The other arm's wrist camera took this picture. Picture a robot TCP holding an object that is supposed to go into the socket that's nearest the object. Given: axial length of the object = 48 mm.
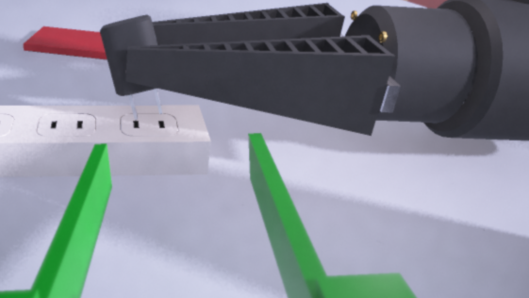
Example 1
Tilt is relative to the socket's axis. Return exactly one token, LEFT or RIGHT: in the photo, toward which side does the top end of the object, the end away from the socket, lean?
LEFT
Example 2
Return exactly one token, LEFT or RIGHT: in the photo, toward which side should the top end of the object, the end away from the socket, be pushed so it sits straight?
RIGHT
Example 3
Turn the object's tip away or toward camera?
away
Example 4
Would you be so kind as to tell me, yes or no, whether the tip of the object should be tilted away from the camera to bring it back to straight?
Yes
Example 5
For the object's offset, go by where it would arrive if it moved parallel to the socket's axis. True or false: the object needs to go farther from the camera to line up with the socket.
False
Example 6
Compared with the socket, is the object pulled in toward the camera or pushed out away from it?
Pushed out
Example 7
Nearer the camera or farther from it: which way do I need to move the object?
Nearer the camera.
